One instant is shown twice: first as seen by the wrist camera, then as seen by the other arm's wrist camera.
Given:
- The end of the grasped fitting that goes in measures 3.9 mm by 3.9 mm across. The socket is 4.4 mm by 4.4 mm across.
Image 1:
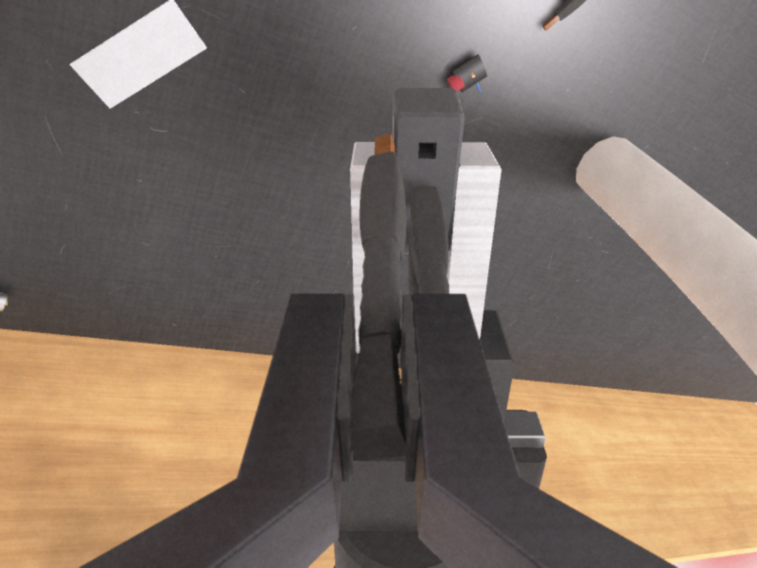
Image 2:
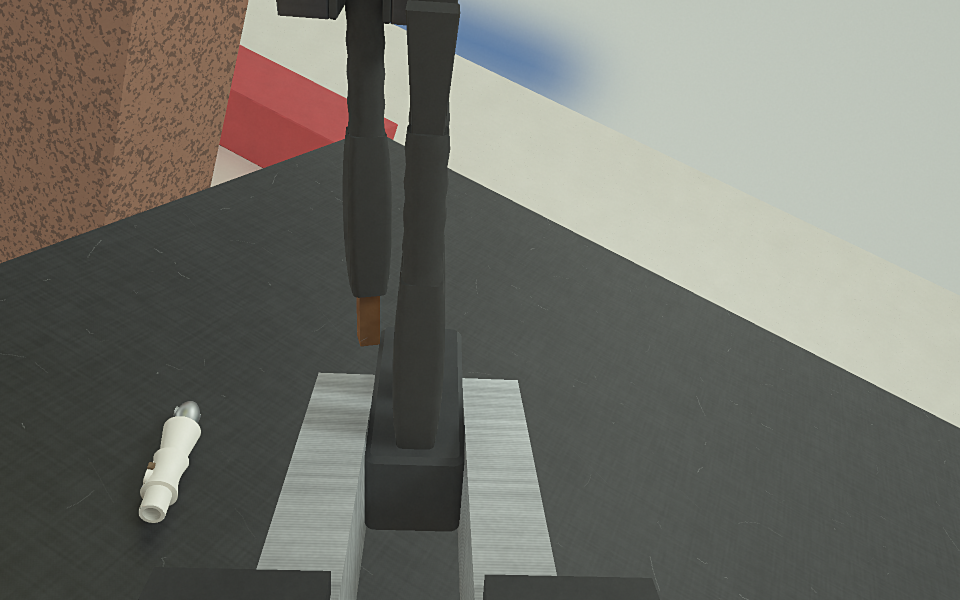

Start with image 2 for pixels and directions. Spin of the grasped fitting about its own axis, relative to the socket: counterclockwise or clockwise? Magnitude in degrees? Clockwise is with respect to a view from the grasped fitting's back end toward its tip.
14 deg counterclockwise

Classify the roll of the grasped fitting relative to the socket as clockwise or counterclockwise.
Counterclockwise

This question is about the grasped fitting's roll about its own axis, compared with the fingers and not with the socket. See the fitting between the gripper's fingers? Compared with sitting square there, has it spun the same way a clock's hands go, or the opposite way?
It has spun the opposite way to a clock's hands, by 14°.

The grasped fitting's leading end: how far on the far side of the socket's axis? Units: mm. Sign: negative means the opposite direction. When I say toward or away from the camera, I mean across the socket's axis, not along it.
2.8

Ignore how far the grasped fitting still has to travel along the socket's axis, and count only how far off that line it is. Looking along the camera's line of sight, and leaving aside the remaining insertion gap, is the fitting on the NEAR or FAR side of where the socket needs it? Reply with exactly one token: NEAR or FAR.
FAR

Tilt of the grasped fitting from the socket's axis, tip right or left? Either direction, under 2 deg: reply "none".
none

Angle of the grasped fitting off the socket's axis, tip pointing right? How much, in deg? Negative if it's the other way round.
1

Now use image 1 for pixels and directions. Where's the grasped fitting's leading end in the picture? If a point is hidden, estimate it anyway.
(385, 142)

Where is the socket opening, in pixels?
(427, 150)

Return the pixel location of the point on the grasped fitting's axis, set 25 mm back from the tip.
(383, 196)

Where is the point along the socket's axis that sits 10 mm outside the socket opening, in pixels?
(429, 170)

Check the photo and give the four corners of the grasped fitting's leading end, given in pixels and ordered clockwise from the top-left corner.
(375, 136), (391, 133), (394, 147), (379, 151)

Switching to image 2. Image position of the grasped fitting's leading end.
(368, 340)

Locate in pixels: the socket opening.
(420, 350)

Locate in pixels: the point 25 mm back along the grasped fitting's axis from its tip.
(367, 227)

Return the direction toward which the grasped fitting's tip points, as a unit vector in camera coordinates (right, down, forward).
[-0.06, 0.86, 0.50]

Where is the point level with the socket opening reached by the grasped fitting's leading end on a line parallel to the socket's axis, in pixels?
(368, 342)

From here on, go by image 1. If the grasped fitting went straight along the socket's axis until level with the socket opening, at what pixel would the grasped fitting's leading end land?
(385, 141)
